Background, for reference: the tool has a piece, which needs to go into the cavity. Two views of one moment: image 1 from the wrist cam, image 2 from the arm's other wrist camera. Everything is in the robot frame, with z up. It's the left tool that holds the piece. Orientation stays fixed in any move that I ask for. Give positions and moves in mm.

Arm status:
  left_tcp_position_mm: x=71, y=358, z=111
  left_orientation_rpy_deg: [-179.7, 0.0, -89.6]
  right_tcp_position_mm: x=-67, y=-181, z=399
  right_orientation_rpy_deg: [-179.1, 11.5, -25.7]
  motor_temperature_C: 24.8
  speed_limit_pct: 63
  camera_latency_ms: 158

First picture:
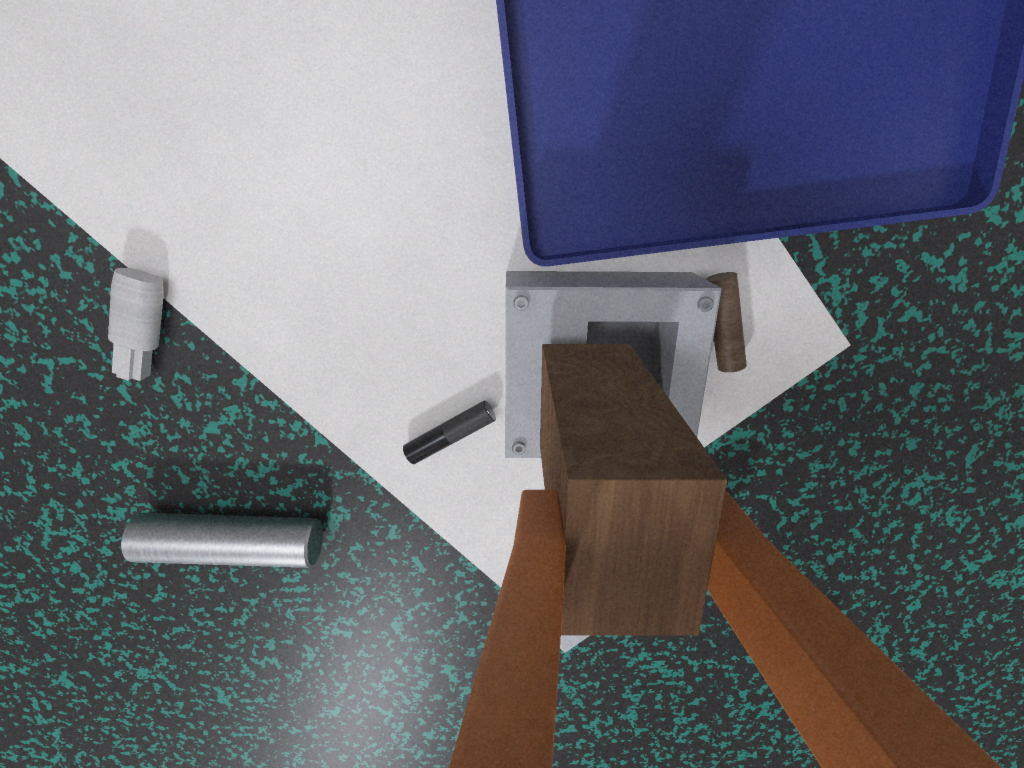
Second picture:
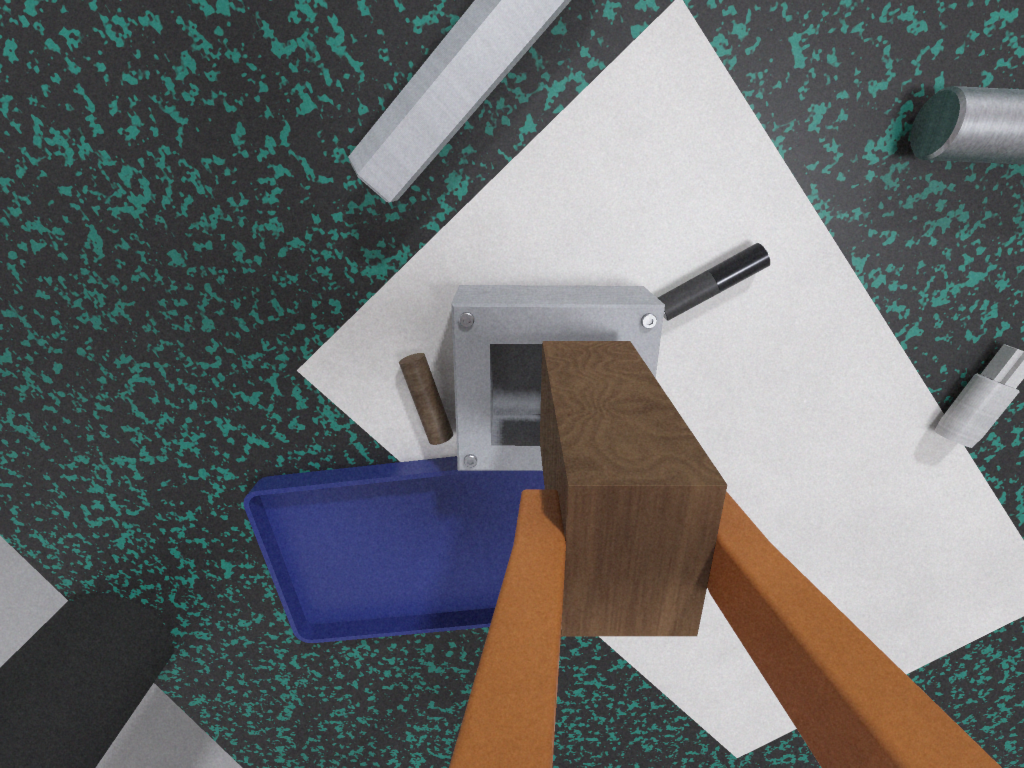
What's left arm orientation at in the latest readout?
[-179.7, 0.0, -89.6]
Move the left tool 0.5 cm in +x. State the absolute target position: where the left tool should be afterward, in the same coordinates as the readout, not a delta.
x=76, y=358, z=111
